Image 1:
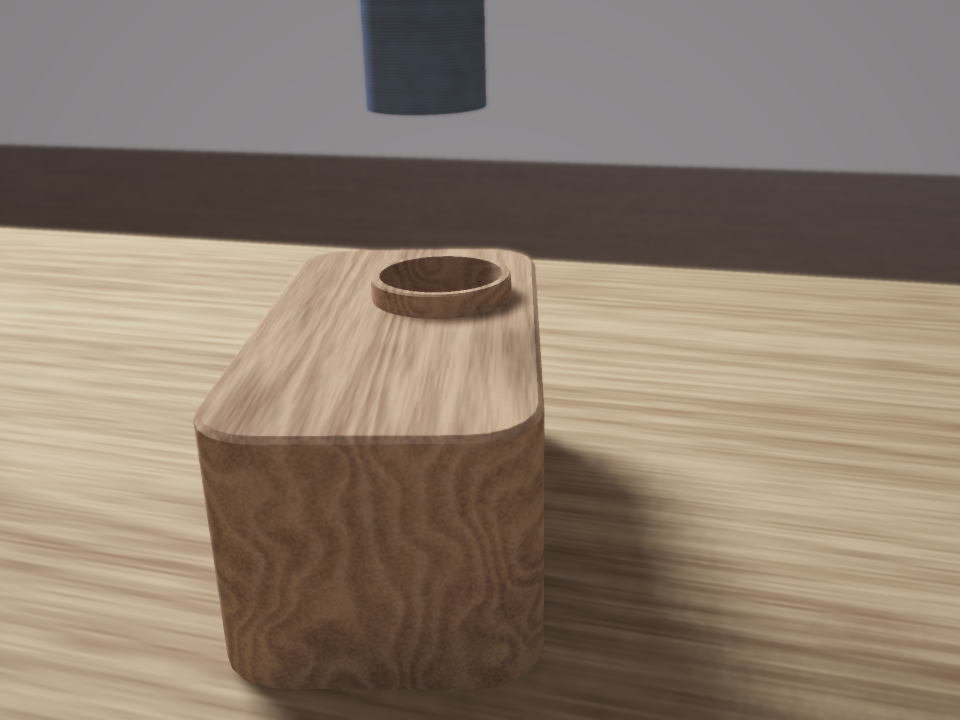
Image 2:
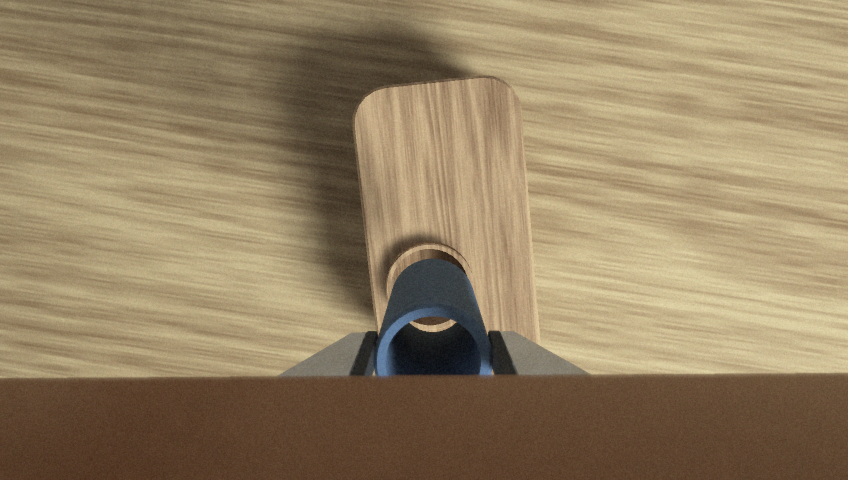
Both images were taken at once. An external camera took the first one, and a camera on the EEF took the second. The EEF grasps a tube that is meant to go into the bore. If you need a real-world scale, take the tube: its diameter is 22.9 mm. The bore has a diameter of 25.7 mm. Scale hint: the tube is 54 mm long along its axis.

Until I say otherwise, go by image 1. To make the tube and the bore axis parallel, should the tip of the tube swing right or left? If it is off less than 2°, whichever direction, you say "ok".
ok
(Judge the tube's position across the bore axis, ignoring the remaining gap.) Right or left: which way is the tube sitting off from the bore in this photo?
left
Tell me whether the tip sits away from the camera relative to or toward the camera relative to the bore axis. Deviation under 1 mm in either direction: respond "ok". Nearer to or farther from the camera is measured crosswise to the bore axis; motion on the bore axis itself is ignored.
Toward
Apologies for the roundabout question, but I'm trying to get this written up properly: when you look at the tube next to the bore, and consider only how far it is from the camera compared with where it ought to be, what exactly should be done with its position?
Move it farther from the camera
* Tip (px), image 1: (426, 106)
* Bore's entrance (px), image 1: (440, 273)
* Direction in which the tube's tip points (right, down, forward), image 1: [0.02, 0.93, 0.38]
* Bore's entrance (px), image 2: (429, 287)
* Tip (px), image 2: (432, 299)
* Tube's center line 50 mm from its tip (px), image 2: (433, 356)
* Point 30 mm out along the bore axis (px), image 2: (429, 309)
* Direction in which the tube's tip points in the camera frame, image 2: [0.01, -0.13, 0.99]
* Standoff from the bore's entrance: 34.4 mm
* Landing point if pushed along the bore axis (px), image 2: (432, 276)
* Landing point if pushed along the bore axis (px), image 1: (433, 278)
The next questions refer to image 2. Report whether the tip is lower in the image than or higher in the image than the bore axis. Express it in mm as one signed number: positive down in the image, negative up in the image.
-3.7
